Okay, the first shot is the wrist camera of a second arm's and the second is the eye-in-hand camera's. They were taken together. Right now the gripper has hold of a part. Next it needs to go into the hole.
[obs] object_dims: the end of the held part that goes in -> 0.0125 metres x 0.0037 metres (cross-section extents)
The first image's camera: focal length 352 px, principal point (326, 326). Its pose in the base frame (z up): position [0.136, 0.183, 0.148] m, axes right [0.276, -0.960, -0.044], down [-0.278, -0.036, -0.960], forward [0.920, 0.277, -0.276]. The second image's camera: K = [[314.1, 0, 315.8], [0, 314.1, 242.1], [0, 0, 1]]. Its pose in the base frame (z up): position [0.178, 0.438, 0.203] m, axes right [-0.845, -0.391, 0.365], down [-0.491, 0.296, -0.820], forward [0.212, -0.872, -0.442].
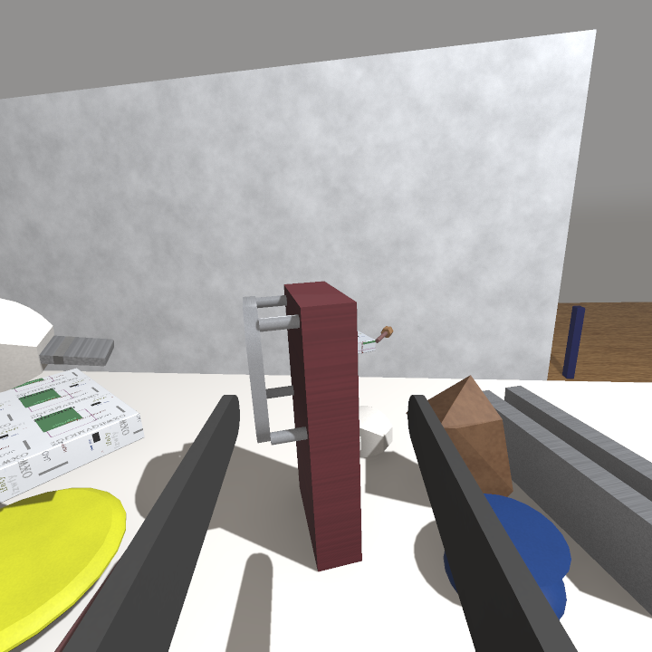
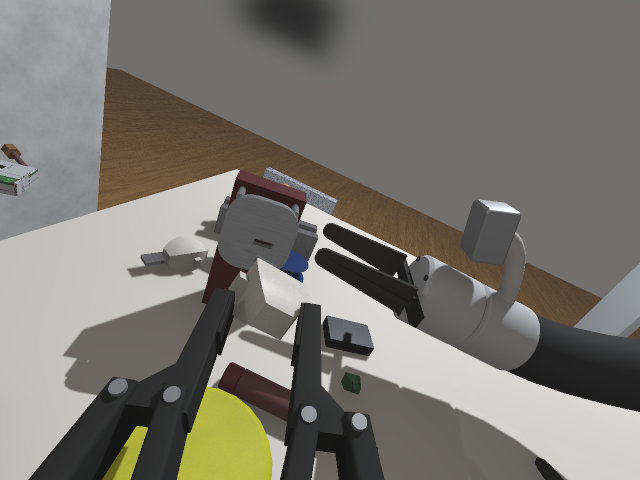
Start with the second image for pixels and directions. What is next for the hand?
Tilt the part's back end 6° left and 11° away from the camera, pivoting on its tip. Roll it 16° counterclockwise, as seen from its back end. Shift the part 0.003 m left and 0.019 m away from the camera. Then slide it straight in.
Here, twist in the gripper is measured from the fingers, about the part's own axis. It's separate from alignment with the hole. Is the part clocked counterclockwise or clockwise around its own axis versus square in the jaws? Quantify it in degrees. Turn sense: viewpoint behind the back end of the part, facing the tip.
clockwise, 26°
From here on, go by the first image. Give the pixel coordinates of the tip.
(109, 352)
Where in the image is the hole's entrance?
(251, 380)
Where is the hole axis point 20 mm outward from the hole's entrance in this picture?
(202, 386)
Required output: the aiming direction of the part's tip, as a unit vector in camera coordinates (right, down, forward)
[0.95, 0.08, 0.32]
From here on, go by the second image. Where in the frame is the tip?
(265, 262)
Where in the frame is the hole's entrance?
(262, 244)
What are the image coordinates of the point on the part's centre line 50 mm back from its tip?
(271, 309)
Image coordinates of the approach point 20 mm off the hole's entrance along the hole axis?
(260, 259)
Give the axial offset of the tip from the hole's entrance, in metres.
0.051 m
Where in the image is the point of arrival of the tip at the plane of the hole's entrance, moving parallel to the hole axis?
(270, 222)
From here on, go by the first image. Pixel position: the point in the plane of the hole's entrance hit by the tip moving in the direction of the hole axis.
(246, 337)
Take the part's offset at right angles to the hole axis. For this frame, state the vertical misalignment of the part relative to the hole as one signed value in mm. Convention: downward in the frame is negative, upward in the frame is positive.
+18 mm
